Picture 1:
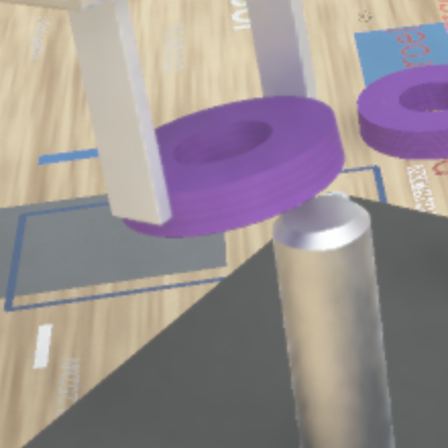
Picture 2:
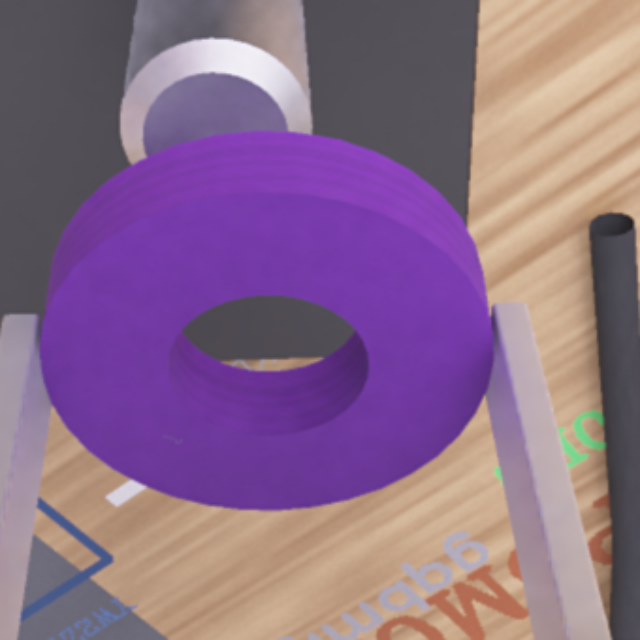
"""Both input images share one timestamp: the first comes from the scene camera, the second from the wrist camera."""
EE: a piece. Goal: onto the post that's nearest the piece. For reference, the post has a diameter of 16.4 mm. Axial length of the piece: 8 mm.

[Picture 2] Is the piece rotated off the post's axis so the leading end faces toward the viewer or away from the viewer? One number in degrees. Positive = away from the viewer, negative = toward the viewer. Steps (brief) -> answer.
Leading end at (268, 304)
10 mm back along its center line: (268, 386)
If it were straight, that would be at (270, 371)
The difference has a component of 15.9 px away from the viewer
At about 9.69 px/mm, that's 15.9 / 9.69 = 1.6 mm
Its back end leans asin(1.6 / 10) = 9° that way, so its leading end points toward the viewer
Answer: -9
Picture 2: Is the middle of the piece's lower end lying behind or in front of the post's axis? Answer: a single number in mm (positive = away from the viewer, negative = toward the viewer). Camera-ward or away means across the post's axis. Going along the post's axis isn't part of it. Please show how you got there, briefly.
Picture 2: leading end at (268, 304), post at (216, 139)
Picture 1: leading end at (234, 185), post at (319, 213)
Let g be the gap along the axis, d the offset away from picture 2's camera, and s the offset to the right in picture 2
s ≈ 4.5 mm
In picture 2 it looks 14.1 mm out along the axis: 0.46 g + 0.89 d - 0.03 s = 14.1
In picture 1 it looks 6.6 mm out along the axis: 0.87 g + 0.31 d - 0.38 s = 6.6
Solving: g = 4.7 mm, d = 13.6 mm
Answer: 13.6
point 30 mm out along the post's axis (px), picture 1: (299, 50)
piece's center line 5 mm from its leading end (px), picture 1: (226, 158)
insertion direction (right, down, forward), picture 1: [0.06, 0.91, 0.40]
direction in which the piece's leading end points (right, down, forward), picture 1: [0.20, 0.93, 0.31]
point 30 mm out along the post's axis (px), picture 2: (209, 344)
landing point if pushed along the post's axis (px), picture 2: (267, 275)
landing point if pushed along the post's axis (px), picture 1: (237, 209)
